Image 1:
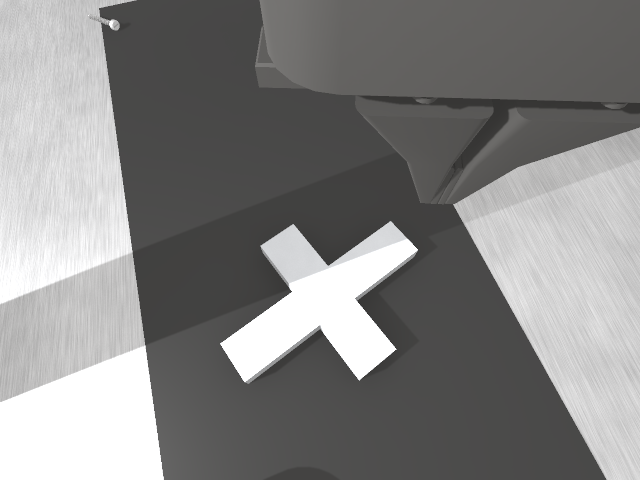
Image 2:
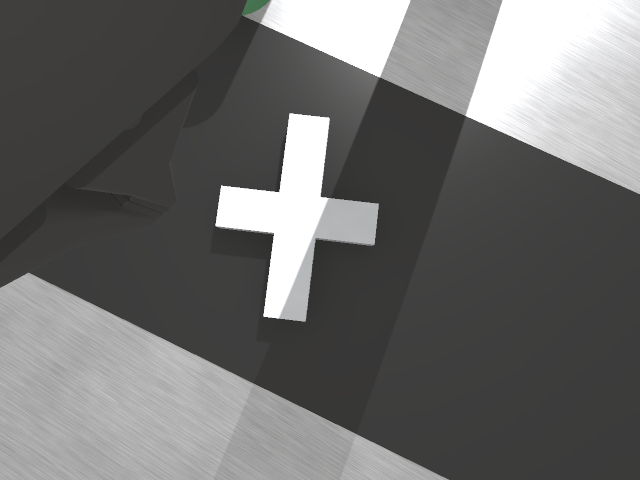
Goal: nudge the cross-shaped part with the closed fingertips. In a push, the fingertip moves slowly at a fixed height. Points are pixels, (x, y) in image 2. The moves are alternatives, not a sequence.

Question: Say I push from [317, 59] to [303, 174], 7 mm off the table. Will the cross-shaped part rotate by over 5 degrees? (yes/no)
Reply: no

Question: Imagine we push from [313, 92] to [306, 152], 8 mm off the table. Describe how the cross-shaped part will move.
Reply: It slides along with almost no turn.

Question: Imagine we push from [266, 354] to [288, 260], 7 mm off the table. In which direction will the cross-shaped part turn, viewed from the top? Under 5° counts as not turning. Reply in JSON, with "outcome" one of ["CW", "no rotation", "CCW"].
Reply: {"outcome": "no rotation"}

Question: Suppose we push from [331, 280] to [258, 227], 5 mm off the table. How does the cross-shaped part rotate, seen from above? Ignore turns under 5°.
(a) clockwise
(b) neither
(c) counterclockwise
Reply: a

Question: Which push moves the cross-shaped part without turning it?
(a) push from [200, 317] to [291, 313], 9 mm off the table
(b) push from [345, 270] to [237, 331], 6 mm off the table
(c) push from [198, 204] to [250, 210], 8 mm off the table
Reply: (c)

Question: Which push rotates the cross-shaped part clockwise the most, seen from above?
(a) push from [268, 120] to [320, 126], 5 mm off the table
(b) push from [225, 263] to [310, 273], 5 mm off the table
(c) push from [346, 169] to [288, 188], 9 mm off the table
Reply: (a)
